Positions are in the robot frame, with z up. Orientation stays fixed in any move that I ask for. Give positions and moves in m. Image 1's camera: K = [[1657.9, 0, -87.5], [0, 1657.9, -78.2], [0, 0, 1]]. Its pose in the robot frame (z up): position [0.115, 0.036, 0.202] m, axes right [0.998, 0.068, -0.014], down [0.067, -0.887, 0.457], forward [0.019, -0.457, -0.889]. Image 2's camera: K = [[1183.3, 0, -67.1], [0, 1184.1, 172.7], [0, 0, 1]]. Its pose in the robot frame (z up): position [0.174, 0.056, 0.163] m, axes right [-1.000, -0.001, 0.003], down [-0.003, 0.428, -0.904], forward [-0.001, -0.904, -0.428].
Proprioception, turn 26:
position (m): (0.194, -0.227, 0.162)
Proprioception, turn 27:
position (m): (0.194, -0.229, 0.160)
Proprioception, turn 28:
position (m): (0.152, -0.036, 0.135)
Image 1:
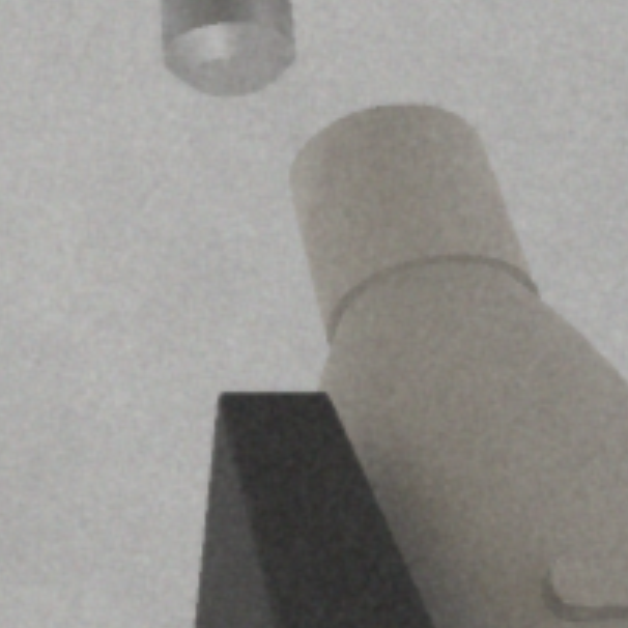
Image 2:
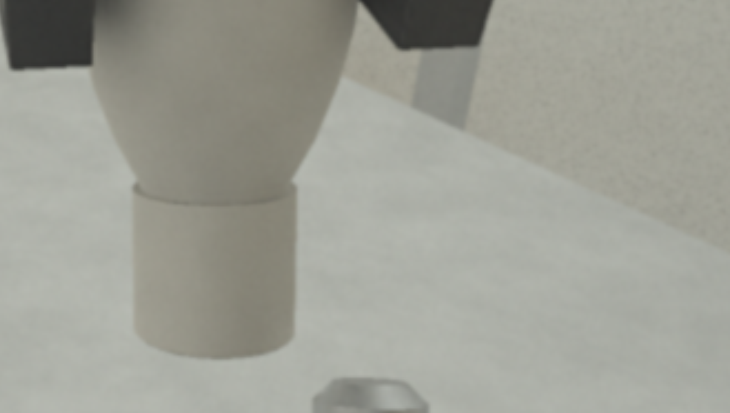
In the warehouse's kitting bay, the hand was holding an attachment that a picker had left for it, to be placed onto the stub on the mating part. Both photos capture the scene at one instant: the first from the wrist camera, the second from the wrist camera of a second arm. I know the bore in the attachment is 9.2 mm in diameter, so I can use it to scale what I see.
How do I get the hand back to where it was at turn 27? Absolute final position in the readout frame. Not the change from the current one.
(0.194, -0.229, 0.160)

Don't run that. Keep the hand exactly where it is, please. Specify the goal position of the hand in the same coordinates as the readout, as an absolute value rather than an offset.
(0.152, -0.036, 0.135)
